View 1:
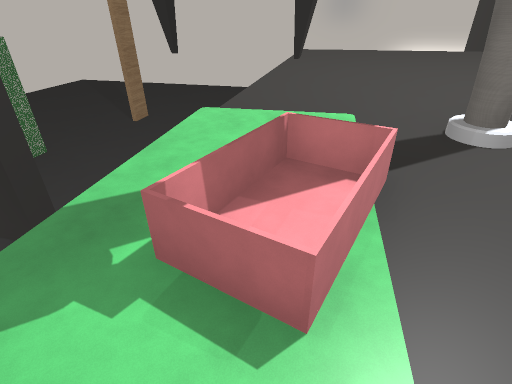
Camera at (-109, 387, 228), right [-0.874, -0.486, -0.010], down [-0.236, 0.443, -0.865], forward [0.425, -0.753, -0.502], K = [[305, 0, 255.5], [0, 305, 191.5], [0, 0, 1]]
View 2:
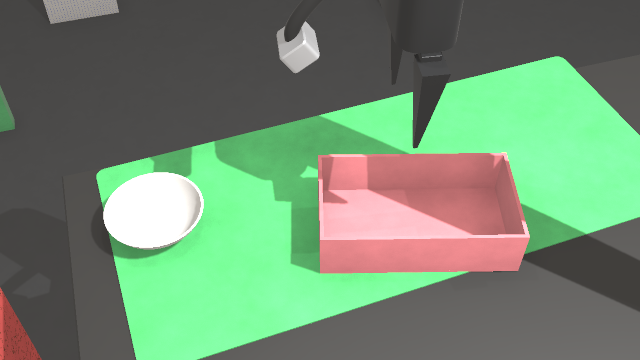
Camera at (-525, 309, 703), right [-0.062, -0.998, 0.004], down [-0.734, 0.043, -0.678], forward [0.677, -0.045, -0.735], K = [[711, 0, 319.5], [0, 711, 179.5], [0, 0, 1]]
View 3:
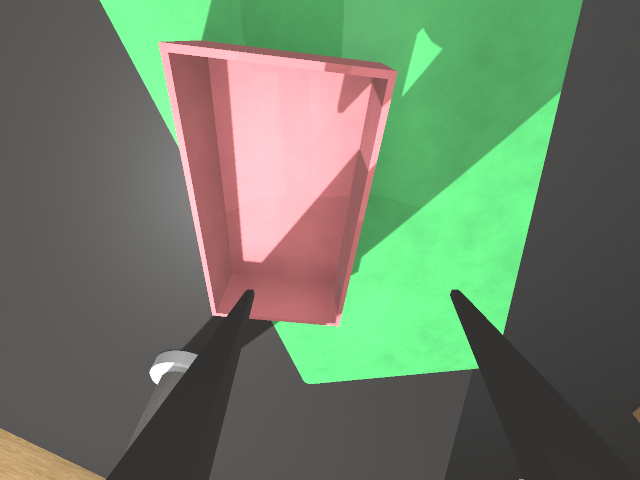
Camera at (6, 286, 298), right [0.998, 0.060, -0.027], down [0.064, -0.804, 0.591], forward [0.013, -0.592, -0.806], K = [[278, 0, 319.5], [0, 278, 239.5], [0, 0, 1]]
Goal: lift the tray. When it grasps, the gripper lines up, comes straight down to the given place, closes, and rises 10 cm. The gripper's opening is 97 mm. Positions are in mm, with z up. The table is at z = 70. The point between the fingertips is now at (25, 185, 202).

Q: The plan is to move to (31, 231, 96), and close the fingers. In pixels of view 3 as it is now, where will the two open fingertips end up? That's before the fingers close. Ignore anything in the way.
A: (290, 137) and (428, 134)

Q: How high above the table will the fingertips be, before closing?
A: 26 mm

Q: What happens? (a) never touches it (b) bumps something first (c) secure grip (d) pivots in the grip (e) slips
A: c
